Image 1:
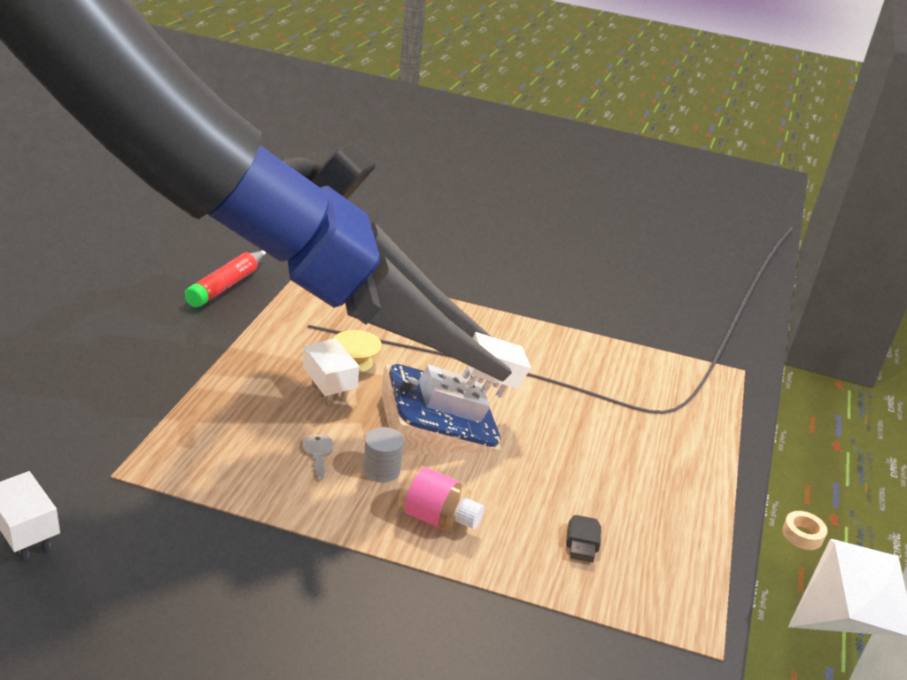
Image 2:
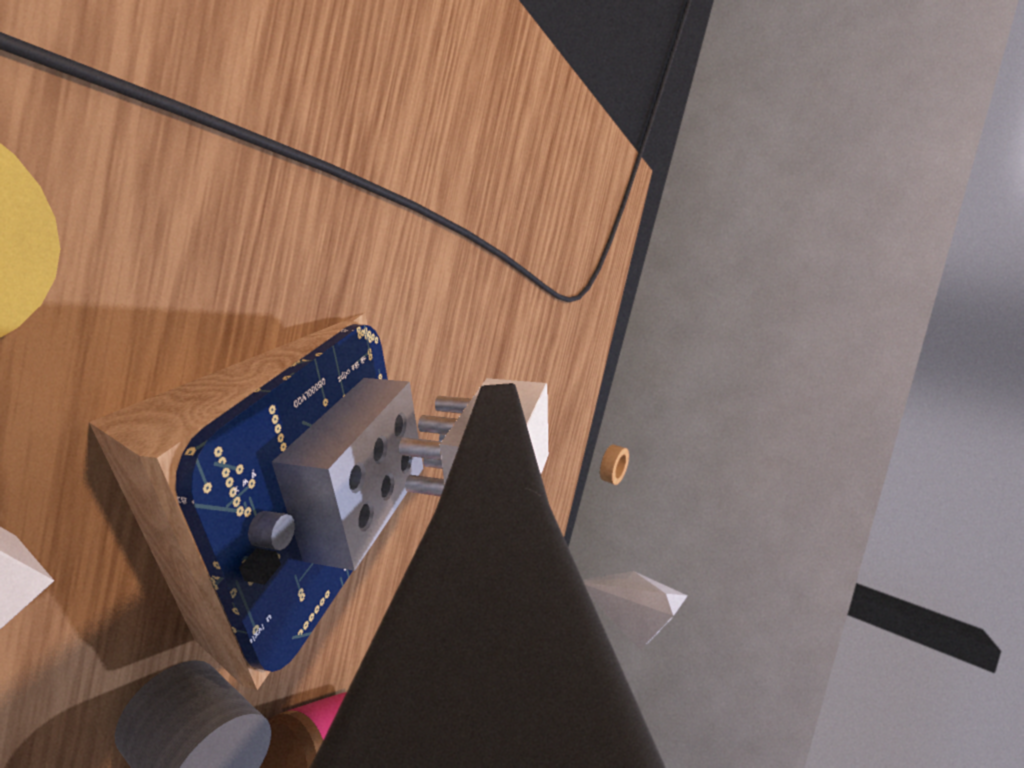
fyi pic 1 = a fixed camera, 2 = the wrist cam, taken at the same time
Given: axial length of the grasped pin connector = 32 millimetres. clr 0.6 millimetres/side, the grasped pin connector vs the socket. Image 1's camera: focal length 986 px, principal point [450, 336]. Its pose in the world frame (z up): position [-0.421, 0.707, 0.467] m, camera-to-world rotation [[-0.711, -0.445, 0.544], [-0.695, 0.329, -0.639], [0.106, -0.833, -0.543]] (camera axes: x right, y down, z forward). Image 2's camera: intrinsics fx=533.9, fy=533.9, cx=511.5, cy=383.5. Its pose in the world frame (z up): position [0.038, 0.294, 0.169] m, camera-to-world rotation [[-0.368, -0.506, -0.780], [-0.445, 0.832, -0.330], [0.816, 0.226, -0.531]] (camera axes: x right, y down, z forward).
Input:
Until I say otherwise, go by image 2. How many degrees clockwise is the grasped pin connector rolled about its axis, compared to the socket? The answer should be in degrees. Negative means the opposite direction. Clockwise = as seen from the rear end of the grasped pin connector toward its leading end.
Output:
1
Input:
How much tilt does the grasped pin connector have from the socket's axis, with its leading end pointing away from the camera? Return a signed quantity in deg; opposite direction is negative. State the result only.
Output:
0
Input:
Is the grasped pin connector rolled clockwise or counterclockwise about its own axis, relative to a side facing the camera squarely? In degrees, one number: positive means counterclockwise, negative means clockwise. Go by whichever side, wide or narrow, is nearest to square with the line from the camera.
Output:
35
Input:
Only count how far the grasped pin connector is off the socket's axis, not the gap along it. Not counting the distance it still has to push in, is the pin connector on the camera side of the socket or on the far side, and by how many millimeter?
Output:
On the far side, 12.9 mm.
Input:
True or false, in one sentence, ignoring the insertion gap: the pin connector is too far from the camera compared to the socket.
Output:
True, it is too far from the camera.
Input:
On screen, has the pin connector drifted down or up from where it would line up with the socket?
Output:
Up
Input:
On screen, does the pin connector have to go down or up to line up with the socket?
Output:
Down
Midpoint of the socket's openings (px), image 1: [458, 385]
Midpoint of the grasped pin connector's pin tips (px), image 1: [481, 386]
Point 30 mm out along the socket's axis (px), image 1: [478, 351]
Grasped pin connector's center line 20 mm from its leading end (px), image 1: [494, 364]
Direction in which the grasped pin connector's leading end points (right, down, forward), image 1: [-0.43, 0.79, 0.44]
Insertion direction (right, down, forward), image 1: [-0.44, 0.79, 0.43]
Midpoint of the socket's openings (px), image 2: [384, 468]
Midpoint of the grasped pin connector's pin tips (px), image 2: [424, 441]
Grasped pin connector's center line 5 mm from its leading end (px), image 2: [440, 443]
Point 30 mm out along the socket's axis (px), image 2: [492, 481]
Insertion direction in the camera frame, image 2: [-0.97, -0.07, 0.25]
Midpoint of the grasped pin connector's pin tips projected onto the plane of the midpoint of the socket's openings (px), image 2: [409, 439]
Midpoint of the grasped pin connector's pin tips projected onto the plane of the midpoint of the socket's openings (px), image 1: [478, 391]
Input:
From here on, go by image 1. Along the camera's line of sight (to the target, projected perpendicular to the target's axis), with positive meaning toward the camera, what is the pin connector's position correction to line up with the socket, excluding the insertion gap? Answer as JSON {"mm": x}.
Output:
{"mm": 6.6}
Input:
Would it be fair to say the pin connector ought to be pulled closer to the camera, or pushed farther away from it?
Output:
pulled
